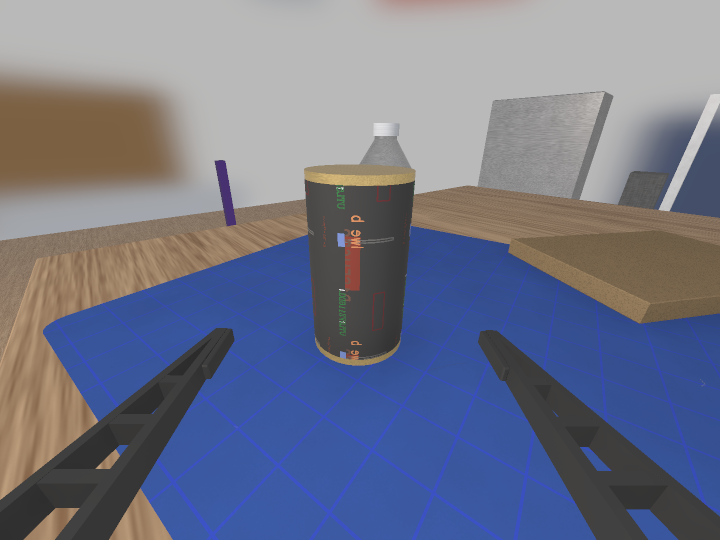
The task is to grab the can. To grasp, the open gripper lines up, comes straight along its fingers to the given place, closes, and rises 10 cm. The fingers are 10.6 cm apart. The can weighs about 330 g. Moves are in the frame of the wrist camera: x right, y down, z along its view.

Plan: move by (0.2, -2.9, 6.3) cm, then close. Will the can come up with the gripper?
Yes

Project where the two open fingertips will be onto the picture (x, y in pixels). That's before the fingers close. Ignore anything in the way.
(279, 268) and (441, 270)

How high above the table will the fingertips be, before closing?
6.1 cm

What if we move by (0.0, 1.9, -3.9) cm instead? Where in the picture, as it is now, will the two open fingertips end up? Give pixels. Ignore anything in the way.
(174, 430) and (534, 432)

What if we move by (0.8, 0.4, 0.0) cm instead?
(251, 343) and (496, 345)

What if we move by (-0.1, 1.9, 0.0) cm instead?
(231, 379) and (475, 380)
